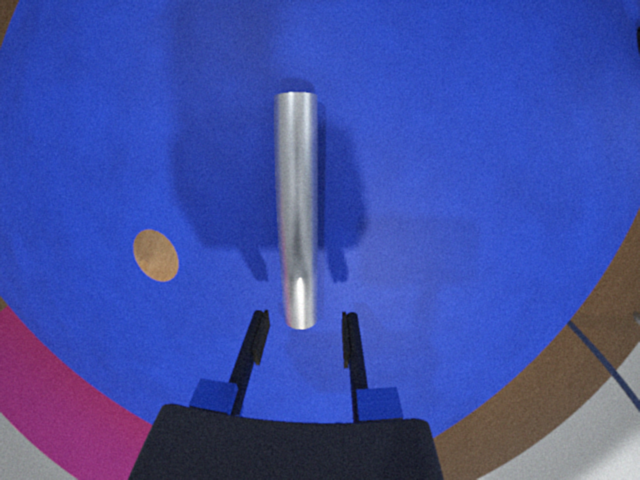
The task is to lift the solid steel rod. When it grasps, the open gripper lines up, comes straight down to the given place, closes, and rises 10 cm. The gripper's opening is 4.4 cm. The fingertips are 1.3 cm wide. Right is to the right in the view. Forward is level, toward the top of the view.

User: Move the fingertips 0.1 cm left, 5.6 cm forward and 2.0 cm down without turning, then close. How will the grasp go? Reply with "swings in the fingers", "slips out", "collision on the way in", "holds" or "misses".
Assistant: holds

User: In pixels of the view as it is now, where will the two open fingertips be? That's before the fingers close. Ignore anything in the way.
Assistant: (266, 218) and (341, 219)

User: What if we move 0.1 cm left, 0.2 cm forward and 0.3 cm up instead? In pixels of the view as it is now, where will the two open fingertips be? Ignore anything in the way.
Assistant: (266, 318) and (340, 320)

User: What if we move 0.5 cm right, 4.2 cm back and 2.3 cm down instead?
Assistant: (287, 342) and (345, 343)

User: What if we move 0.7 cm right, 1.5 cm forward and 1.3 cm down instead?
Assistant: (282, 285) and (352, 286)

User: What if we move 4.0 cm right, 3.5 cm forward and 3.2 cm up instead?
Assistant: (340, 304) and (434, 301)

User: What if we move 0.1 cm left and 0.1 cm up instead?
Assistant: (268, 318) and (340, 319)

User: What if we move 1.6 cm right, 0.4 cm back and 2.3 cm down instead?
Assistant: (298, 302) and (362, 302)
